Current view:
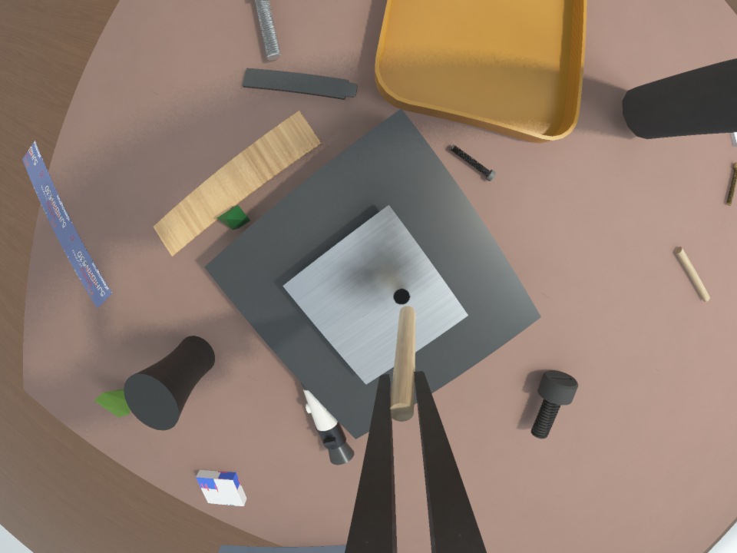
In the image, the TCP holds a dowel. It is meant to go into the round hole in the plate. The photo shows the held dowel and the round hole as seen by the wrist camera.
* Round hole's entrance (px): (401, 297)
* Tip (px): (407, 313)
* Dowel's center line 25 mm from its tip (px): (406, 339)
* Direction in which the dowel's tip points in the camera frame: [0.12, -0.35, 0.93]
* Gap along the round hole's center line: 21 mm
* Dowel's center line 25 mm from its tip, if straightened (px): (412, 332)
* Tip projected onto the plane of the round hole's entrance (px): (403, 300)

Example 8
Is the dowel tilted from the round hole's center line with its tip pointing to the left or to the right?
Right

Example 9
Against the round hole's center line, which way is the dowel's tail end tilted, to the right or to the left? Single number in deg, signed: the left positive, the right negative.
+8

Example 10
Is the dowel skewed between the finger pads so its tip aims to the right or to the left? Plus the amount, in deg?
5 degrees right

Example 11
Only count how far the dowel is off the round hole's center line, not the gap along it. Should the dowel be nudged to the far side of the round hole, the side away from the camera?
No

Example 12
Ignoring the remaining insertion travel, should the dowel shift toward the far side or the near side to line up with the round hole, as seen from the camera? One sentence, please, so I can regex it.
It should shift toward the near side.

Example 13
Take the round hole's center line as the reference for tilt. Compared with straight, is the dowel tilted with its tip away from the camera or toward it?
It's tilted with its tip toward the camera.
